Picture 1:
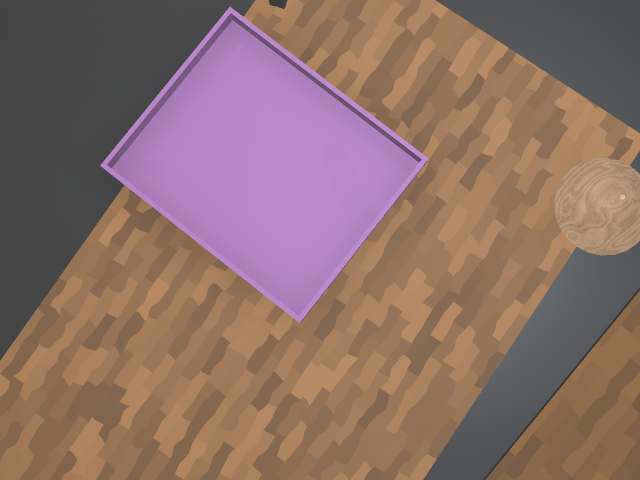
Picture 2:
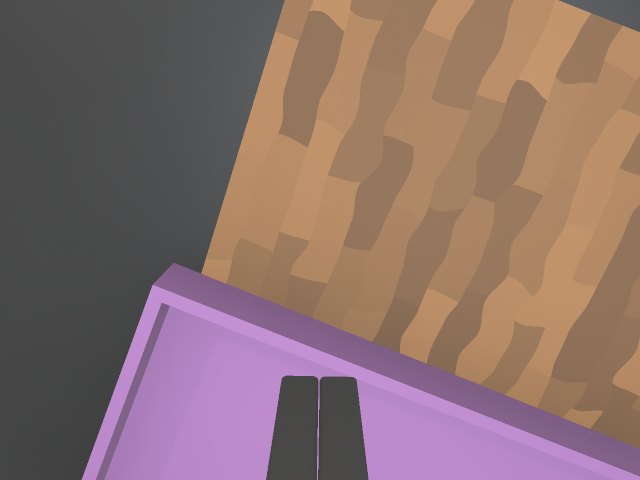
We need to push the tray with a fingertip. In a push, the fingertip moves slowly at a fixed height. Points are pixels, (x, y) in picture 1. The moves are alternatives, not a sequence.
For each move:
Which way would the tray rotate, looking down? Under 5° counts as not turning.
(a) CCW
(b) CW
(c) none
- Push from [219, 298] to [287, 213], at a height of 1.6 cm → a
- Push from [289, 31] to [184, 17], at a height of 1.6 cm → a
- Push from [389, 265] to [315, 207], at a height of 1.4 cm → c
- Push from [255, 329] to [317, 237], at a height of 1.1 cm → a
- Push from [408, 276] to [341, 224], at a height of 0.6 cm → c
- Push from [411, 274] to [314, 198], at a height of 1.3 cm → c
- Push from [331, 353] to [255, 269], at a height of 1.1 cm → b
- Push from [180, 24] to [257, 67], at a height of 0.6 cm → b
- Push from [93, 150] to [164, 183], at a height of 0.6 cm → a
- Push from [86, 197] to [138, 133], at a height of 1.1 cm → b
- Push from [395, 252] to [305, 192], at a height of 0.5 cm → c
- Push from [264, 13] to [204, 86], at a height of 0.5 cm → a
